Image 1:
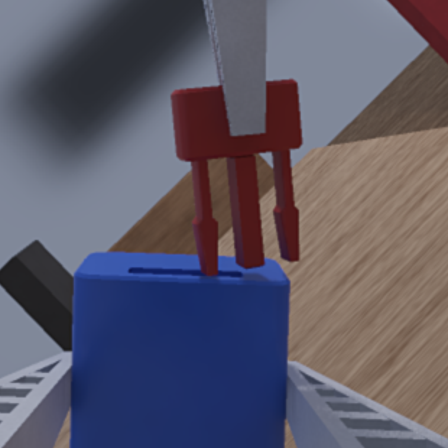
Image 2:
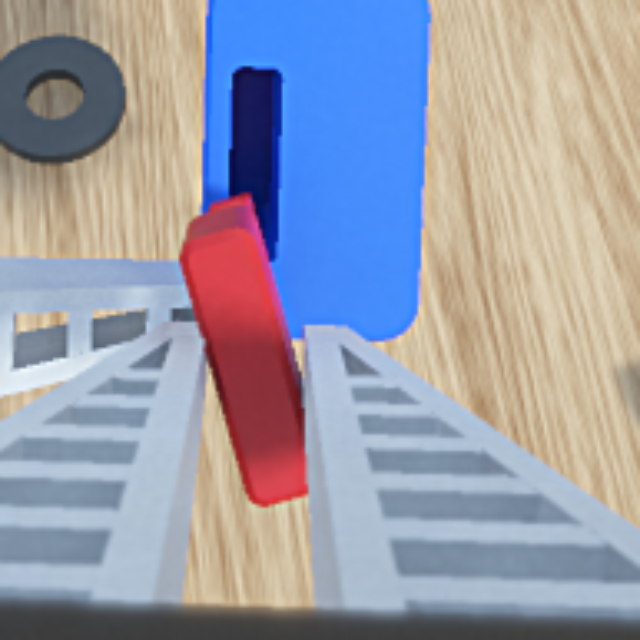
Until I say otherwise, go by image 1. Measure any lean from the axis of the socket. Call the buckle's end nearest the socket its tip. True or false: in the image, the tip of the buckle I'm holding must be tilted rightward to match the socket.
False

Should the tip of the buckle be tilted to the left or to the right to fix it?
The tip should be tilted to the left.

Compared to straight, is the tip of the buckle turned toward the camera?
No

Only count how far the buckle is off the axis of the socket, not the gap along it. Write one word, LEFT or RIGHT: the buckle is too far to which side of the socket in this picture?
RIGHT

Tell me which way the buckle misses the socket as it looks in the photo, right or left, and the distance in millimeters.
Right, 15.0 millimeters

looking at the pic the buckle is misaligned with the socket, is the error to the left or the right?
to the right
